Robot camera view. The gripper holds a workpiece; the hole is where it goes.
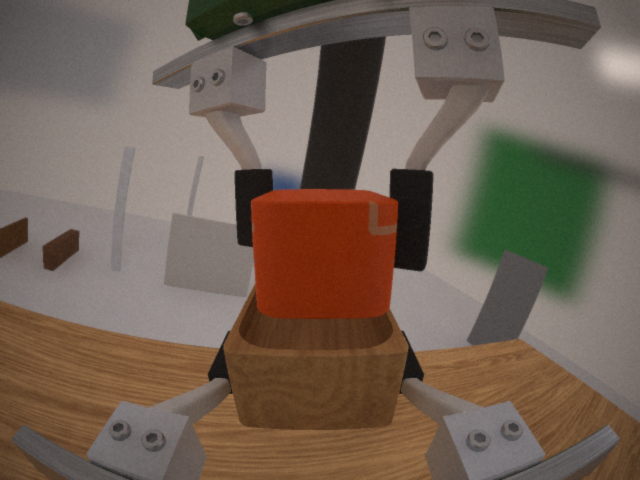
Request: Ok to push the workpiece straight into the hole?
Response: Yes. It's lined up and straight, so slide it straight in.

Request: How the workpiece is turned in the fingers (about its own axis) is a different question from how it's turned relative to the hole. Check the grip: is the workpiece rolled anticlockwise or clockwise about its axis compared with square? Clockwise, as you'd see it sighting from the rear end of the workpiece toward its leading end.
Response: anticlockwise
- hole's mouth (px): (315, 302)
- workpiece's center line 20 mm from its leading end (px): (323, 202)
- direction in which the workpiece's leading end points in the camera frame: [0.00, 0.97, 0.25]
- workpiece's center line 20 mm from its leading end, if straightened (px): (323, 202)
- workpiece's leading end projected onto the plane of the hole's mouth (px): (322, 304)
